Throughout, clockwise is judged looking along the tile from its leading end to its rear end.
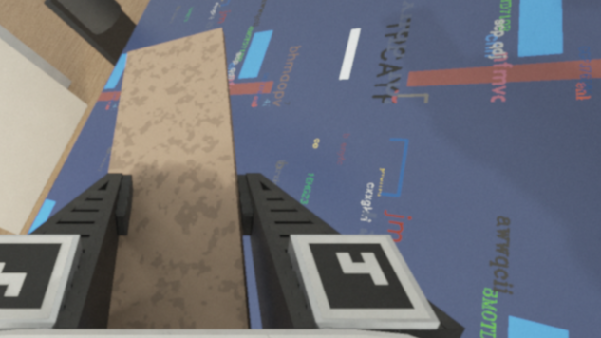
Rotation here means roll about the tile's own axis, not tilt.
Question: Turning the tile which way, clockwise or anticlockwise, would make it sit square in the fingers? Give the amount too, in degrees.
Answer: Anticlockwise, 18°
